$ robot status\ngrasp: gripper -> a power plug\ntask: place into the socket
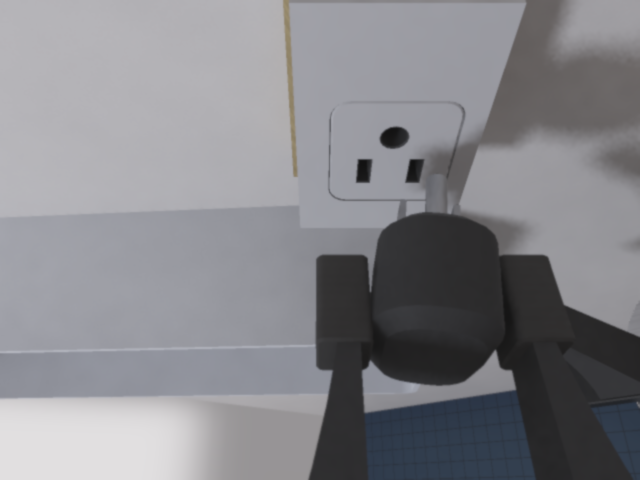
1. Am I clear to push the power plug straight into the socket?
No. Tilt the power plug's rear end 8.2° right, pivoting on its tip. Move the power plug 8.0 mm left and 5.5 mm closer to the camera. Then guide it straight in.
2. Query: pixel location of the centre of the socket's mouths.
(391, 156)
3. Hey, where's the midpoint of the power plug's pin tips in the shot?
(431, 195)
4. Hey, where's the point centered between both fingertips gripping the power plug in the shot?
(427, 272)
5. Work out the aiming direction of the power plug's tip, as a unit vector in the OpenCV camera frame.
[0.13, -0.82, 0.56]
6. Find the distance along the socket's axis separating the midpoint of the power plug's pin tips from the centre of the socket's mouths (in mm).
9.7 mm
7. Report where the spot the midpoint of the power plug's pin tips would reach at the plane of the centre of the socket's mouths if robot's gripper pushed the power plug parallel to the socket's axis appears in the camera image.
(426, 166)
